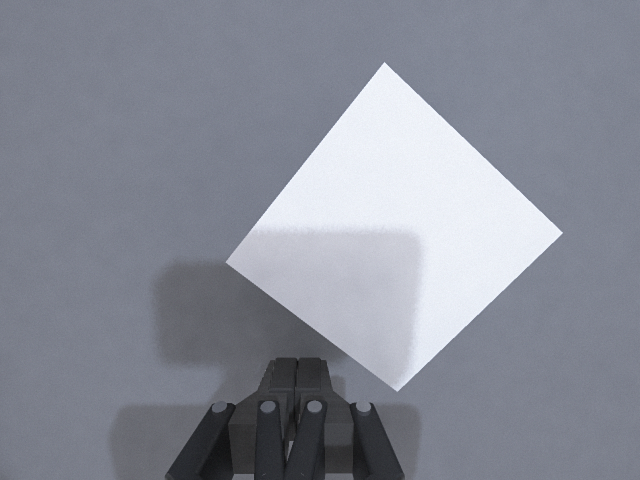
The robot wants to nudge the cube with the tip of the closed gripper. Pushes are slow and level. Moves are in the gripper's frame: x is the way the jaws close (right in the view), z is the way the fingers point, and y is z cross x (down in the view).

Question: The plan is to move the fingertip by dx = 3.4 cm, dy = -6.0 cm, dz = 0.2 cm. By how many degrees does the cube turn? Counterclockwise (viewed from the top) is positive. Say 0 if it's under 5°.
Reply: 40

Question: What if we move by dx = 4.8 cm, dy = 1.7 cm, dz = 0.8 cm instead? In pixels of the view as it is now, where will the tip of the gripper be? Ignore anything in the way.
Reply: (409, 399)
